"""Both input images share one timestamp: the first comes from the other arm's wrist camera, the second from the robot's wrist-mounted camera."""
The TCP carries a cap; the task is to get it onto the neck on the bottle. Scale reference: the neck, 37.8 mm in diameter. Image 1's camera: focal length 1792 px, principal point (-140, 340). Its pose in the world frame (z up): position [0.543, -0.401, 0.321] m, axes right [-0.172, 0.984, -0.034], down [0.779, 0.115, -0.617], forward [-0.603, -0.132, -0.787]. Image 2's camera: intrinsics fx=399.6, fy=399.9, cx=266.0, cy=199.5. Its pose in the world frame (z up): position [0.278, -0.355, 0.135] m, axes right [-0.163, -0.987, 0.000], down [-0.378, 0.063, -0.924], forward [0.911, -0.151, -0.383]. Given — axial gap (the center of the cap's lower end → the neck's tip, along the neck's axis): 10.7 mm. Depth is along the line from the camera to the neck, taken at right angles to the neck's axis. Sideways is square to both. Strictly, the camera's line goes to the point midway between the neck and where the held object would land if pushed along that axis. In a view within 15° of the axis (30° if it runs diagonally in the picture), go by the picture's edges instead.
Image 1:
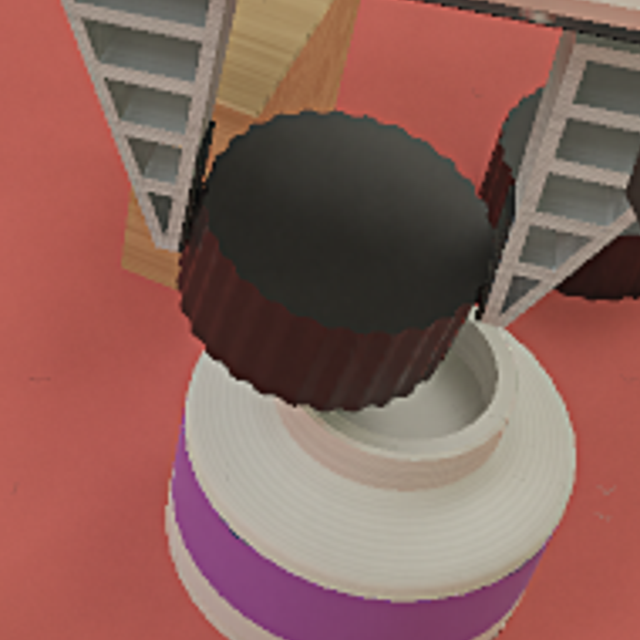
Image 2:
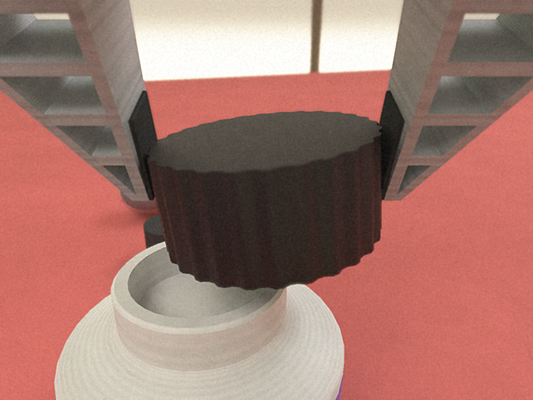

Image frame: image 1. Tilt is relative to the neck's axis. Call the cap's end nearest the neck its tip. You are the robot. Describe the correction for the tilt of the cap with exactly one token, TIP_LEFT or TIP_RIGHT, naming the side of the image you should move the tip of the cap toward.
TIP_RIGHT
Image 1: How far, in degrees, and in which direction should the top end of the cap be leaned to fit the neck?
5.9° to the left
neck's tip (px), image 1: (399, 361)
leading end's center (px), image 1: (313, 298)
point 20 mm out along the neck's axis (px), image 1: (426, 282)
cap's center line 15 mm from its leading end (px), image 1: (339, 238)
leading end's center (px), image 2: (272, 228)
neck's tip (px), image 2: (201, 272)
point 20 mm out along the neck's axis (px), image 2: (195, 187)
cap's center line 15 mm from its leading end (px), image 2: (265, 159)
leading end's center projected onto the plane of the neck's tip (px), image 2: (272, 271)
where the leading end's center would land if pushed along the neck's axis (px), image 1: (302, 339)
